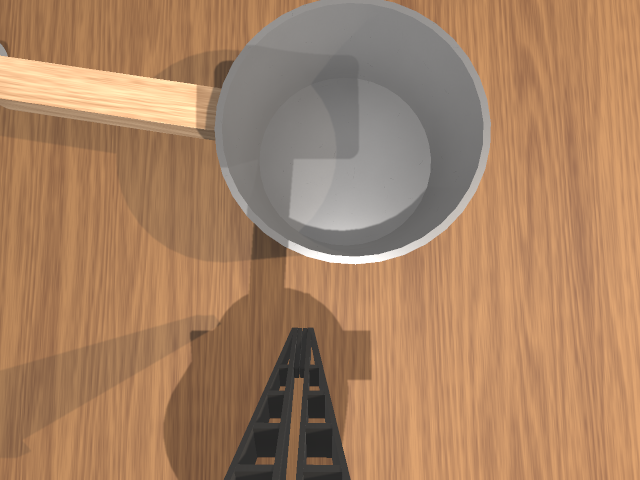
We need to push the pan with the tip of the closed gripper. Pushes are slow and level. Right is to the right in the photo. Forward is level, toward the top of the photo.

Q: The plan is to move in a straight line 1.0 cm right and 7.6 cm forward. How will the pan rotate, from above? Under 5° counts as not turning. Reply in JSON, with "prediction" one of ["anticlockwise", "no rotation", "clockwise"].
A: {"prediction": "no rotation"}

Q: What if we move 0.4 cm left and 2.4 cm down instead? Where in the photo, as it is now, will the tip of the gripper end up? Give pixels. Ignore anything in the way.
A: (298, 322)

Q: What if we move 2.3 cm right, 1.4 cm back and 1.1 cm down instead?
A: (347, 355)

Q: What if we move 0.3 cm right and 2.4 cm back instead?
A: (308, 383)

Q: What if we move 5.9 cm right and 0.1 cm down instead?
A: (422, 332)
